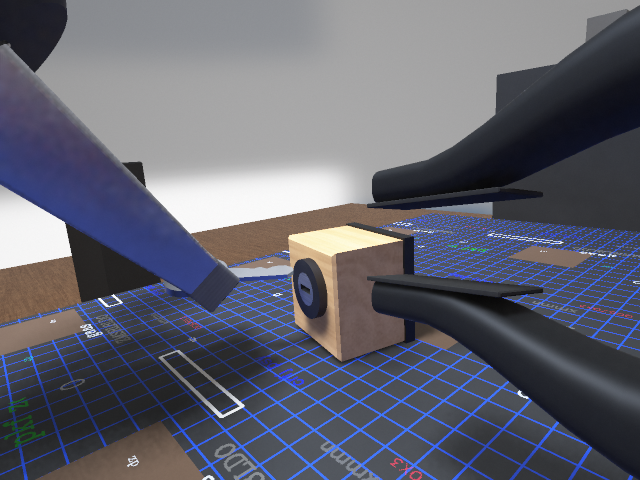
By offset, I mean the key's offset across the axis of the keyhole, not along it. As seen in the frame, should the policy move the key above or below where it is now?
Below
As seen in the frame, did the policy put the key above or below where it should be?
Above
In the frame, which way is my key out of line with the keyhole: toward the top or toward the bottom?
top
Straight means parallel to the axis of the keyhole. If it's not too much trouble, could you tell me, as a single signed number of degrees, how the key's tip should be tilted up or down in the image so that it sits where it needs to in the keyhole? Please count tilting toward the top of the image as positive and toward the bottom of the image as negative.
+9°
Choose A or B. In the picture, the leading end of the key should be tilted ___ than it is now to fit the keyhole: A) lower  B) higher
B
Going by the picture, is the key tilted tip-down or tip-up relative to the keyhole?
tip-down
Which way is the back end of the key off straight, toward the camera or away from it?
Away from the camera, by 13°.
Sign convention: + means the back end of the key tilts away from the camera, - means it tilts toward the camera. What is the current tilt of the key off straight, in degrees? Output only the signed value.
+13
